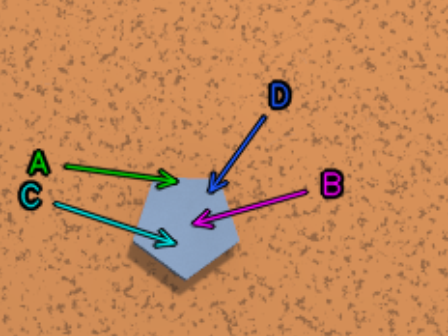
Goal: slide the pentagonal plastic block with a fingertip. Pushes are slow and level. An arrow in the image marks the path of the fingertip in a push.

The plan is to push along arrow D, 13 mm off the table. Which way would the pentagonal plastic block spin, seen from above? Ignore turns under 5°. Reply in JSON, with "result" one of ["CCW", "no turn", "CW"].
{"result": "no turn"}
